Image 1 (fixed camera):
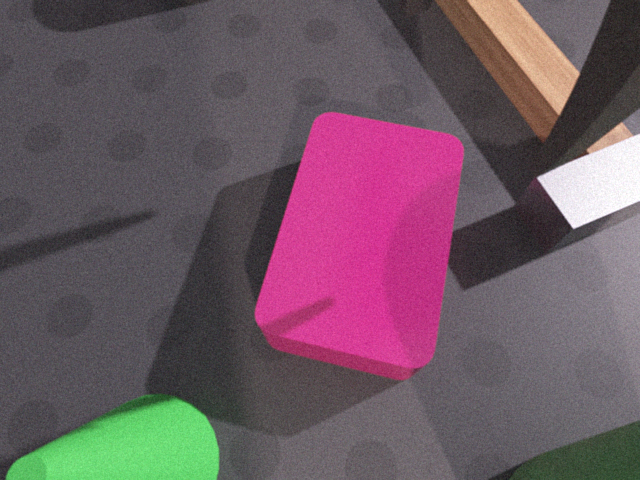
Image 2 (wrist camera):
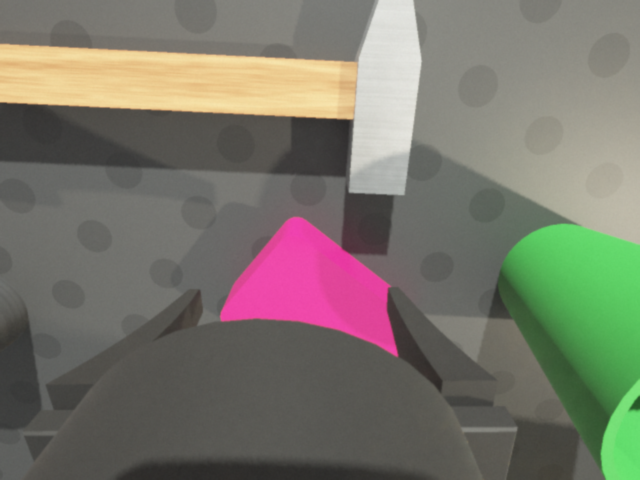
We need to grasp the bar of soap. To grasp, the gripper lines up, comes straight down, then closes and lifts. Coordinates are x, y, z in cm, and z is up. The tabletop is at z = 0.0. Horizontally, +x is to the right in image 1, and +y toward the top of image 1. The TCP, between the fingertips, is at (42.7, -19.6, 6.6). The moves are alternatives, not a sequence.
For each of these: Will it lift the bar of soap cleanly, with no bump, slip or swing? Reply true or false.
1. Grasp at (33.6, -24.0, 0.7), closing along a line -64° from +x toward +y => false
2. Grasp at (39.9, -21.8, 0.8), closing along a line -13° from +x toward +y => true
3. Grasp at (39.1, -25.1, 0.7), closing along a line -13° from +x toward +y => true
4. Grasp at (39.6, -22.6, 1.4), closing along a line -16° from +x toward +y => true
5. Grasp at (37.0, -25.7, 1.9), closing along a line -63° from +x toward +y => false
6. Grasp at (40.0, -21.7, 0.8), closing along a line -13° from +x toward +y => true
